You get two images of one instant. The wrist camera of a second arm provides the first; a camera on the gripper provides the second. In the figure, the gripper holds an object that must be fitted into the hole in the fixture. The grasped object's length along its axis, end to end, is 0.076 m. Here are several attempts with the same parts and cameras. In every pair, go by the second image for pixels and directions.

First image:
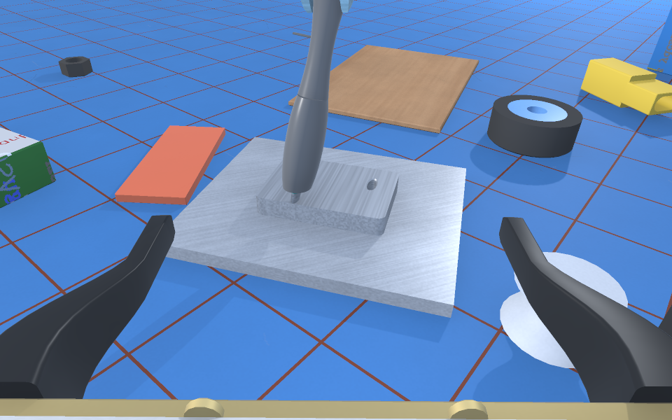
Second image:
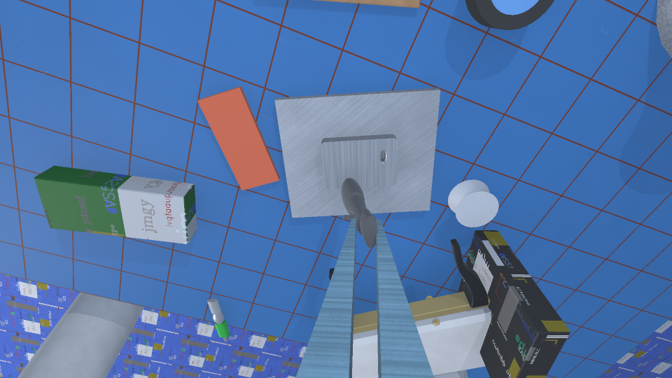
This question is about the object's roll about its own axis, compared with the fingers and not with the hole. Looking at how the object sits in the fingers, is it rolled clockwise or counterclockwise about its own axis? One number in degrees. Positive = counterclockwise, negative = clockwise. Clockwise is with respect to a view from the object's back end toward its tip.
2.4
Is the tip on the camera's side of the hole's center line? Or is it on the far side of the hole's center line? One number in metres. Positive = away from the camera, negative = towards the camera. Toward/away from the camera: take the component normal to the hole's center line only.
0.017
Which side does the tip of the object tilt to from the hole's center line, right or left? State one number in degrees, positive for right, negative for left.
-8.1
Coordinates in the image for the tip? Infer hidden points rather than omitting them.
(347, 187)
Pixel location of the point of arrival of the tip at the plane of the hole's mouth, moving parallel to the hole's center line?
(347, 187)
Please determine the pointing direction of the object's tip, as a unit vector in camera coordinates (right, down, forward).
[-0.10, -0.26, 0.96]

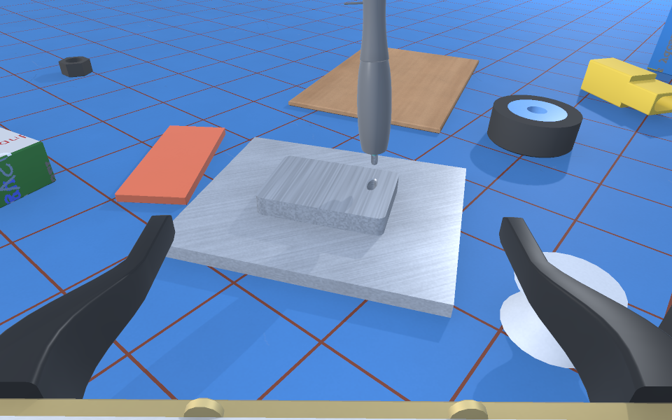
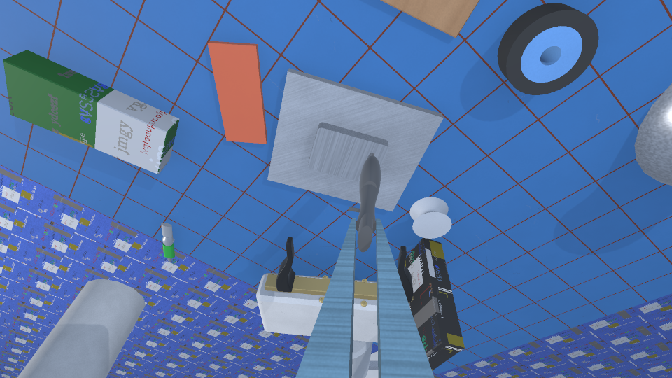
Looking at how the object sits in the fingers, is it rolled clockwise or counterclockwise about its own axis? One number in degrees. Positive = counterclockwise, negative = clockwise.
-8.1
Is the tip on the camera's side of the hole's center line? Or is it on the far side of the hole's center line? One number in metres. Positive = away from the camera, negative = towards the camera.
-0.002
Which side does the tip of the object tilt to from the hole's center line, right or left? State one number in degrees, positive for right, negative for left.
2.8
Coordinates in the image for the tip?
(371, 163)
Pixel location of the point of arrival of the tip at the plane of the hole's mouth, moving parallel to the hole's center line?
(371, 155)
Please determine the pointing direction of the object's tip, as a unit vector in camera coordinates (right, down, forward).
[0.13, -0.52, 0.85]

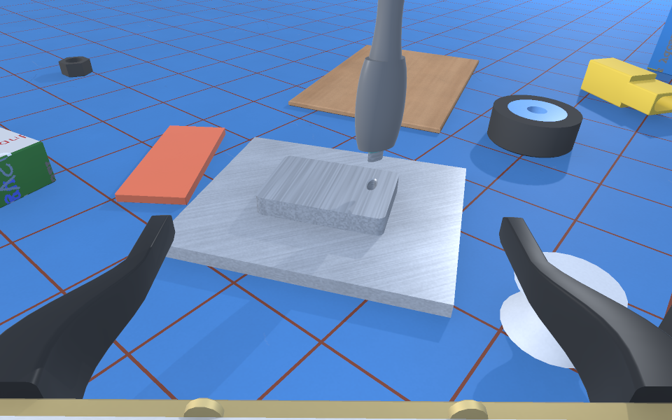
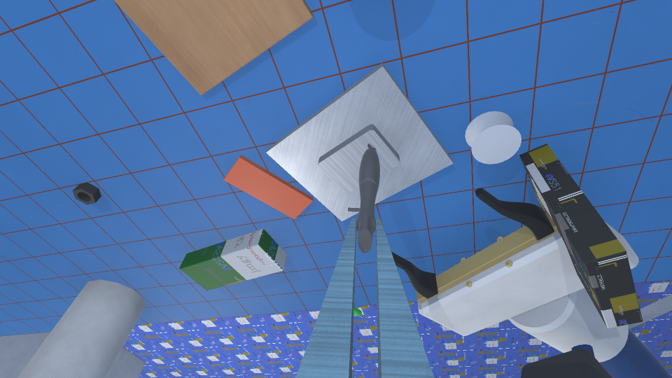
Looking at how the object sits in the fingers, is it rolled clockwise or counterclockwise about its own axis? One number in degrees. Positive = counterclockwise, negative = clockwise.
-0.1
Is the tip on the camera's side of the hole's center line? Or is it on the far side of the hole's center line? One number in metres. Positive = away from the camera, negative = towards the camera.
-0.002
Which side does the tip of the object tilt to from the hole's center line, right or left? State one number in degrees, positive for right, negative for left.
2.3
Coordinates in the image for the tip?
(370, 154)
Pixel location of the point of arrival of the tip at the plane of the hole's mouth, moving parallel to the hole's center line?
(370, 146)
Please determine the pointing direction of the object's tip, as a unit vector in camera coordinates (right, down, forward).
[0.12, -0.60, 0.79]

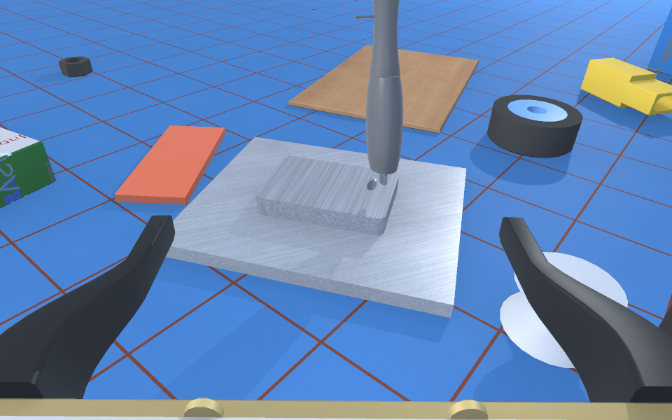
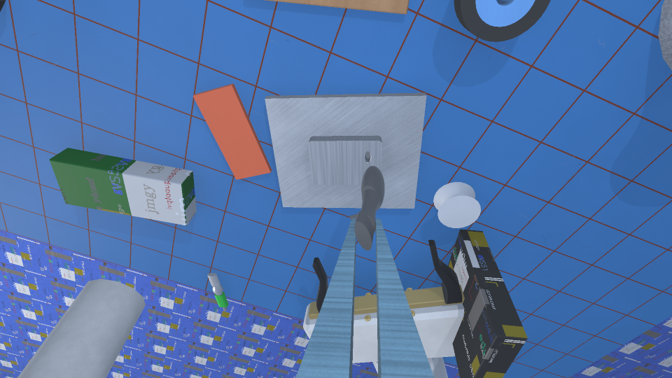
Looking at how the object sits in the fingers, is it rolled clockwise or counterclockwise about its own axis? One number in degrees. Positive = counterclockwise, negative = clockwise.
19.0
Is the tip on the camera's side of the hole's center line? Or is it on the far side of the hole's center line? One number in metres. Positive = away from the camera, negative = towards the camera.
0.009
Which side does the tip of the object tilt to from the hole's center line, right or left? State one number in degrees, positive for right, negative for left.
5.4
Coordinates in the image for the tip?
(376, 174)
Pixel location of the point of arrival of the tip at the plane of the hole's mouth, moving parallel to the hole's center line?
(375, 168)
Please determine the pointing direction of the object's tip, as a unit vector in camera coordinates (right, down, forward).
[0.18, -0.41, 0.89]

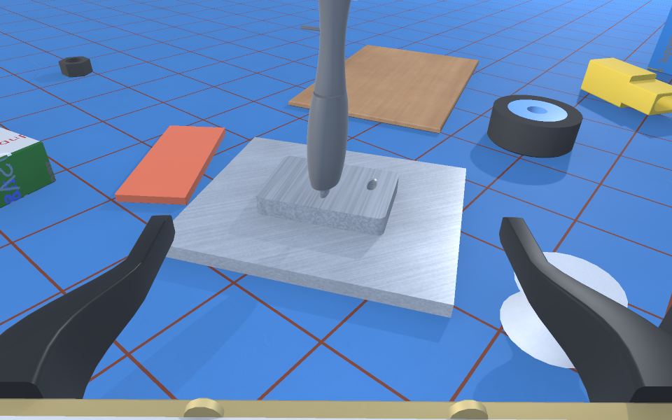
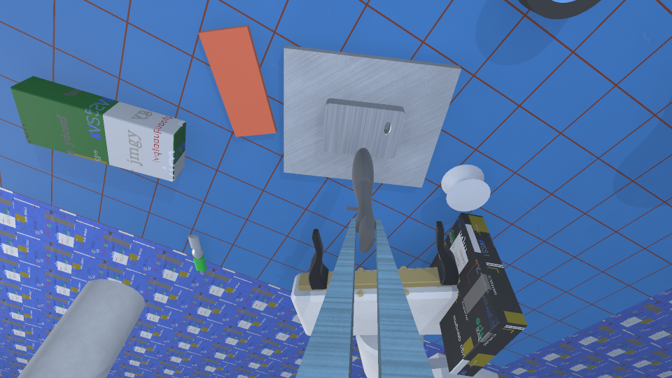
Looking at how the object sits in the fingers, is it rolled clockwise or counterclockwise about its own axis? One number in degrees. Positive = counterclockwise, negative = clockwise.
-10.7
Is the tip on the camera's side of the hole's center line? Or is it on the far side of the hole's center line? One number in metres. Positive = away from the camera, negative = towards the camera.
0.014
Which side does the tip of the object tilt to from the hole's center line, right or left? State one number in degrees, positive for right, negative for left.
-1.6
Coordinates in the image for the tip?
(361, 154)
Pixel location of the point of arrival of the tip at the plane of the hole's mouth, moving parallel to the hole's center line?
(361, 150)
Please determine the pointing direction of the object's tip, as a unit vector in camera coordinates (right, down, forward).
[0.03, -0.60, 0.80]
